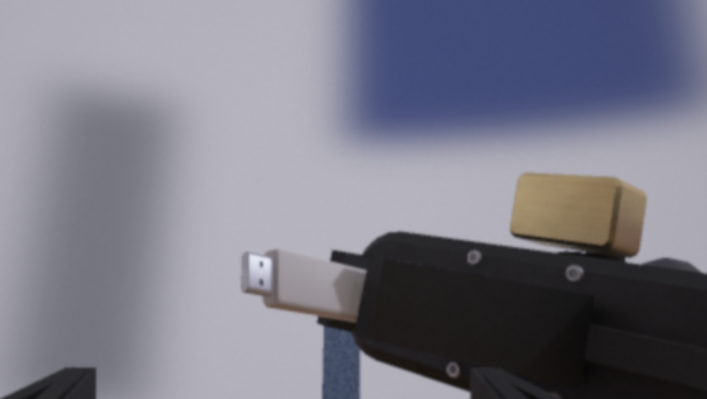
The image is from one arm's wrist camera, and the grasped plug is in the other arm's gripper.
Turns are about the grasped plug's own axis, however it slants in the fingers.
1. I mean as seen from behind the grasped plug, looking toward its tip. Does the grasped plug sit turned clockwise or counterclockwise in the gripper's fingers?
Clockwise
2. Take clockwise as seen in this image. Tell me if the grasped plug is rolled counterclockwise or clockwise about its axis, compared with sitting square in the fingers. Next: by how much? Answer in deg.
Counterclockwise, 19.3°
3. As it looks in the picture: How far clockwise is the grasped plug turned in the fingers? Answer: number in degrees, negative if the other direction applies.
-19.3
